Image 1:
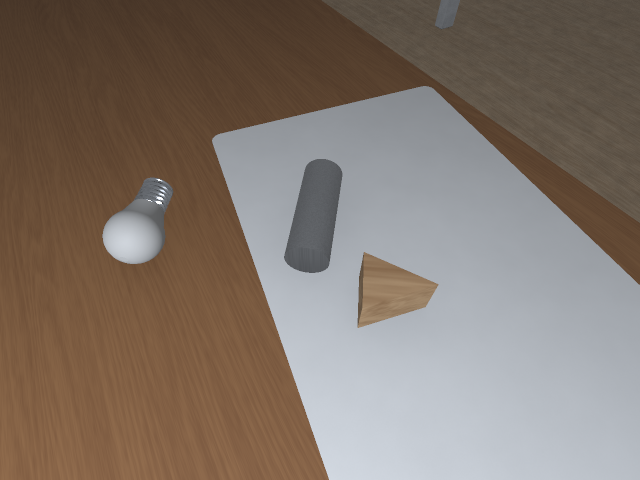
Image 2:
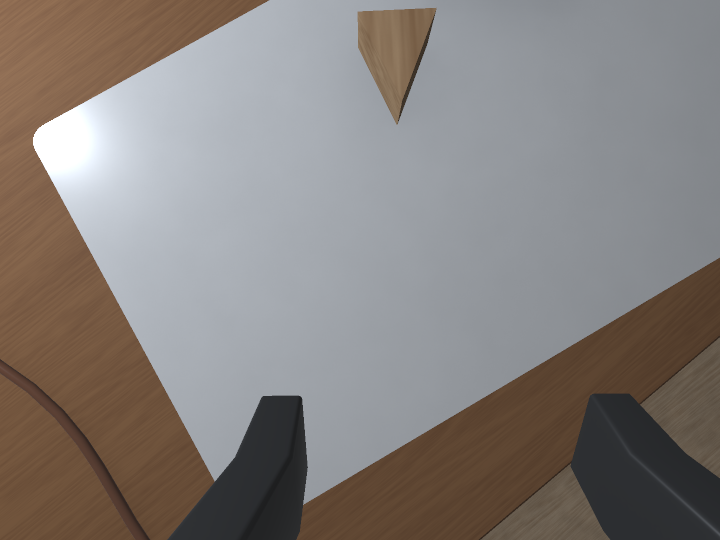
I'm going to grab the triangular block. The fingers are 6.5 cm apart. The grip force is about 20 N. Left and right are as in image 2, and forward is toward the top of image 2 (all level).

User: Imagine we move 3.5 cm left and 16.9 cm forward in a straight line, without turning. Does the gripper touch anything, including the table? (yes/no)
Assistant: no
